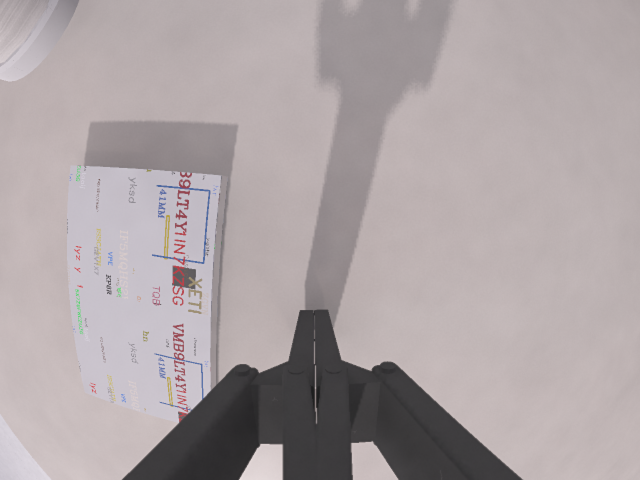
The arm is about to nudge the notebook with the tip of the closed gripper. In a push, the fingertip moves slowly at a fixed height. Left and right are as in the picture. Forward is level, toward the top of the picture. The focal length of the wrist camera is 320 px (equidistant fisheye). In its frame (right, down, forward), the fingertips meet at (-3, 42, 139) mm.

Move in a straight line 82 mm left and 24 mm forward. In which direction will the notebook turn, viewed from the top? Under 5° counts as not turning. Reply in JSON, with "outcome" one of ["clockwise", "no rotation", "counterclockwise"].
{"outcome": "counterclockwise"}

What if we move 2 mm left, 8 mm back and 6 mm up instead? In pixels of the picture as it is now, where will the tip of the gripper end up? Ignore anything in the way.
(310, 354)
